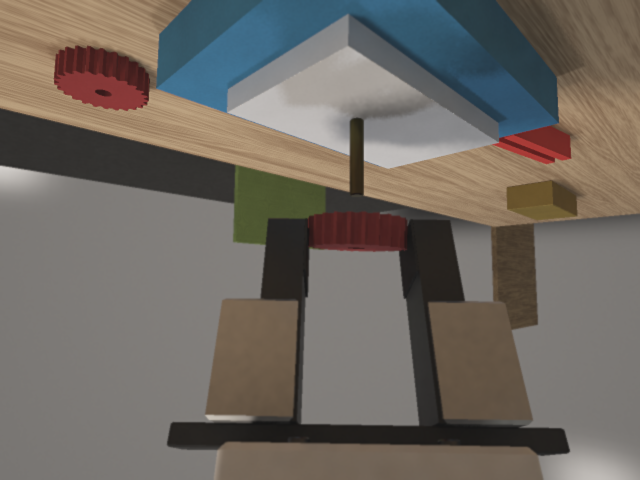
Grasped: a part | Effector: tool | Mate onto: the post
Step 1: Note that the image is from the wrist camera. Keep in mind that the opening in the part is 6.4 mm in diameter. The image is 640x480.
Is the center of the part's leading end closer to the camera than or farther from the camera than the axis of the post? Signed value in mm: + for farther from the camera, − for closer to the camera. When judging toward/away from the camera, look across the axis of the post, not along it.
-0.5

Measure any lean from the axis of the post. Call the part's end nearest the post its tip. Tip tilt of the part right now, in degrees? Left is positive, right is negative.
-2°

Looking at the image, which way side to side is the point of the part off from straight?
Right

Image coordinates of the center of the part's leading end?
(357, 219)

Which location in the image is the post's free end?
(356, 195)

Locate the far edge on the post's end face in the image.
(356, 197)

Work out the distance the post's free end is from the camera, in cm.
14.4 cm

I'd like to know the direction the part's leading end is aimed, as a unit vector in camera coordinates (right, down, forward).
[0.04, -1.00, 0.09]

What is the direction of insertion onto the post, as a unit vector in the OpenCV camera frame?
[0.01, -0.99, 0.10]

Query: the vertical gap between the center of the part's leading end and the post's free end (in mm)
8.7

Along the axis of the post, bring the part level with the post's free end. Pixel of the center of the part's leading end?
(357, 195)

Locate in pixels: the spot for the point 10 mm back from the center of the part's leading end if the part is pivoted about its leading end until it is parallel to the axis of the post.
(357, 247)

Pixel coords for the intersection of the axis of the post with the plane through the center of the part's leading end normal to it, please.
(356, 219)
